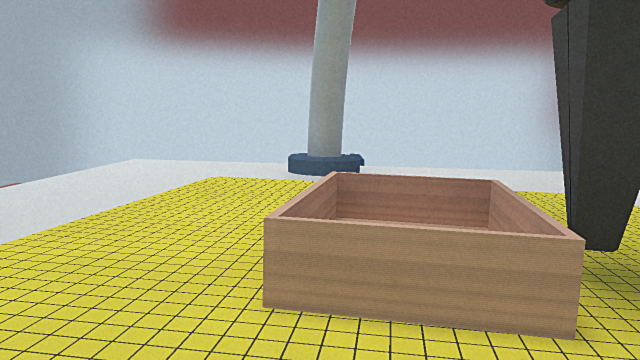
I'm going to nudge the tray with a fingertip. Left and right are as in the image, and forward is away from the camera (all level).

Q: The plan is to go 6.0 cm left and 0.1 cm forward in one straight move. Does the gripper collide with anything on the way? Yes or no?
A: Yes
